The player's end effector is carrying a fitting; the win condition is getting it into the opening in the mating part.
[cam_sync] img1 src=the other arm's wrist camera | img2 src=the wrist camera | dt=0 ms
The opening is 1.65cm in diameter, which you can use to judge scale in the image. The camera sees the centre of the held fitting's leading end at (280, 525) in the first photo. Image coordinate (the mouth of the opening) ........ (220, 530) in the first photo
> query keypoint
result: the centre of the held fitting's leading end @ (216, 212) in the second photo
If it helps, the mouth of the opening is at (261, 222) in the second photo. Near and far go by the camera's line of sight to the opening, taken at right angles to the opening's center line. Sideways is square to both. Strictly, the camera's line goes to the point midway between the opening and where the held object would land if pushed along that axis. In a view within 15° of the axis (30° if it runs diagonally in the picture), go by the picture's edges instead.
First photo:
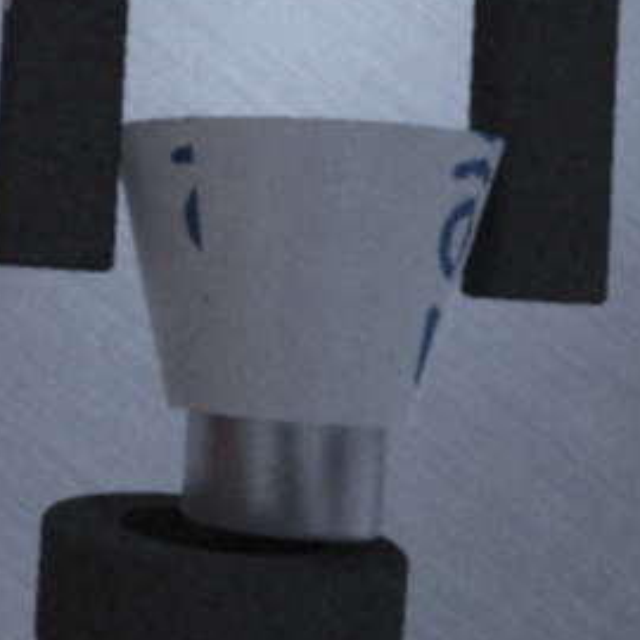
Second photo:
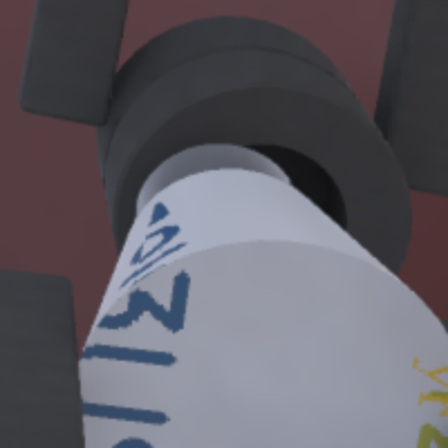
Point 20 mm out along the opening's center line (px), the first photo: (237, 289)
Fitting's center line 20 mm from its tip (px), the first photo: (292, 282)
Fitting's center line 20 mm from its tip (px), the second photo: (245, 326)
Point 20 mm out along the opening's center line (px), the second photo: (301, 318)
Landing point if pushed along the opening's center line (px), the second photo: (215, 209)
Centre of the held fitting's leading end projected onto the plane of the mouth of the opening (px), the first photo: (279, 536)
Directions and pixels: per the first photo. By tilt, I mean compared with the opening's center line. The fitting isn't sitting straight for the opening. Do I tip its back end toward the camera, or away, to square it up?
Toward
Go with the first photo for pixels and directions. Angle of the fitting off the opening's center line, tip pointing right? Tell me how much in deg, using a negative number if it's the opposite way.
1.1
